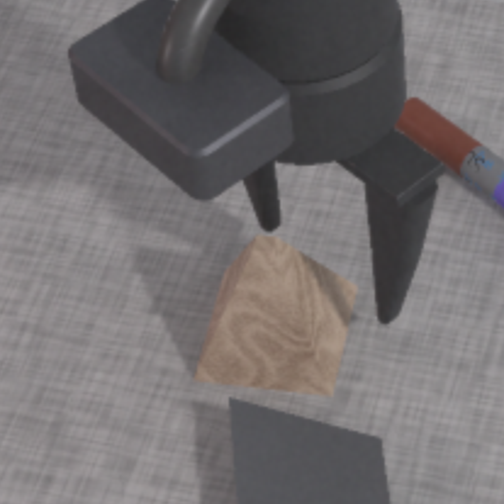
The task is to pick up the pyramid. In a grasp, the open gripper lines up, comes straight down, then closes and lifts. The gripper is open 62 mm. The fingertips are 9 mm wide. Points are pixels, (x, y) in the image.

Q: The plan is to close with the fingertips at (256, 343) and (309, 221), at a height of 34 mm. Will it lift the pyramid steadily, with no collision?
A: Yes.
